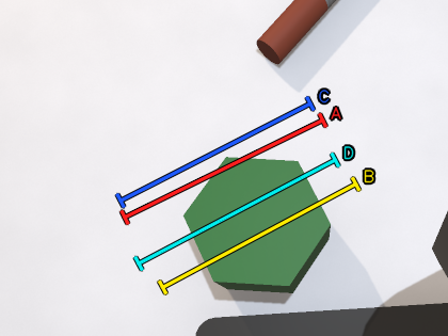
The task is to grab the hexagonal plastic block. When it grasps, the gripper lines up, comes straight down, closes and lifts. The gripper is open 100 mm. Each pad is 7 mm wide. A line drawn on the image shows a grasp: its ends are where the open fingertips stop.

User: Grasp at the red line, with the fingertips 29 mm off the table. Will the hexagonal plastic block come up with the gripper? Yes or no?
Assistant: No
